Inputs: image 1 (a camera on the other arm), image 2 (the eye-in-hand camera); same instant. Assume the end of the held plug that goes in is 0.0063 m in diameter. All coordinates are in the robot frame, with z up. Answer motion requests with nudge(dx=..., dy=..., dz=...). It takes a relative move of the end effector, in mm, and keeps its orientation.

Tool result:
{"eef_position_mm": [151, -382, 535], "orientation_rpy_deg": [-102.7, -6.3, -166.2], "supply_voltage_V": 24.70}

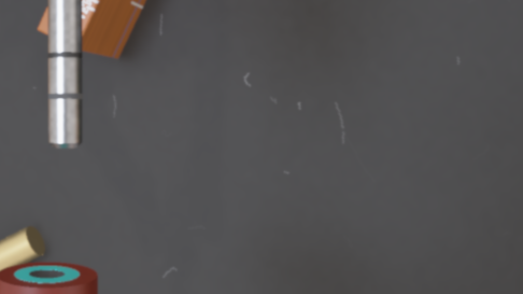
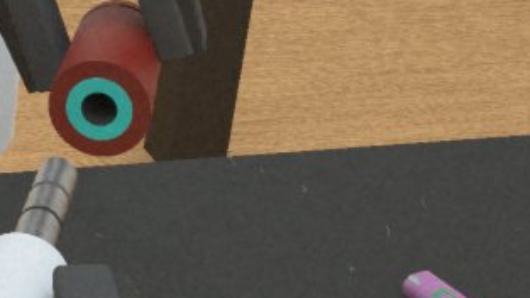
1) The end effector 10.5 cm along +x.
nudge(dx=105, dy=0, dz=0)

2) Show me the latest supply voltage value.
24.70 V
